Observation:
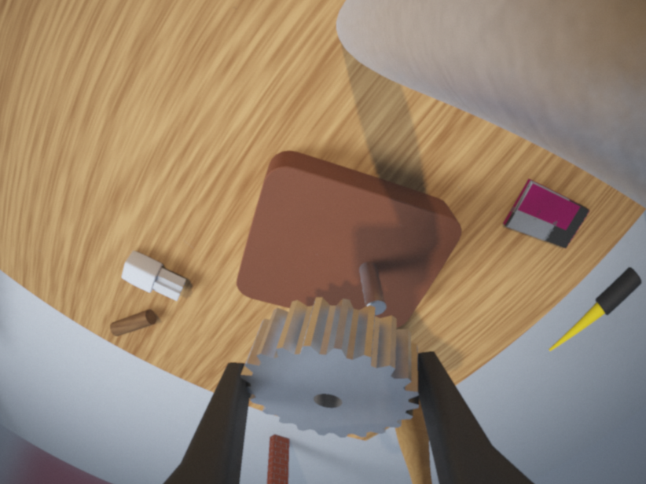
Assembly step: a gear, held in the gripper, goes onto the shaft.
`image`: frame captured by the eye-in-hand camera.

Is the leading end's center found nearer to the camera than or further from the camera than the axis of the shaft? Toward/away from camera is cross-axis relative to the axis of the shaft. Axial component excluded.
nearer
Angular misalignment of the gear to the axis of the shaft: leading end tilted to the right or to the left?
right
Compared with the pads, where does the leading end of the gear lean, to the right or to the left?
right
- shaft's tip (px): (376,308)
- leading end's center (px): (336,355)
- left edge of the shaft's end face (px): (367,310)
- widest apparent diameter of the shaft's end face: 18 px
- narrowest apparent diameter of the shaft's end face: 12 px
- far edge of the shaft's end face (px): (376,315)
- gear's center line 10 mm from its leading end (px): (331,381)
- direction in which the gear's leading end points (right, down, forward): [0.15, -0.48, 0.86]
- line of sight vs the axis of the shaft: 45.6 deg
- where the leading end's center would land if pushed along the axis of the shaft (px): (332,296)
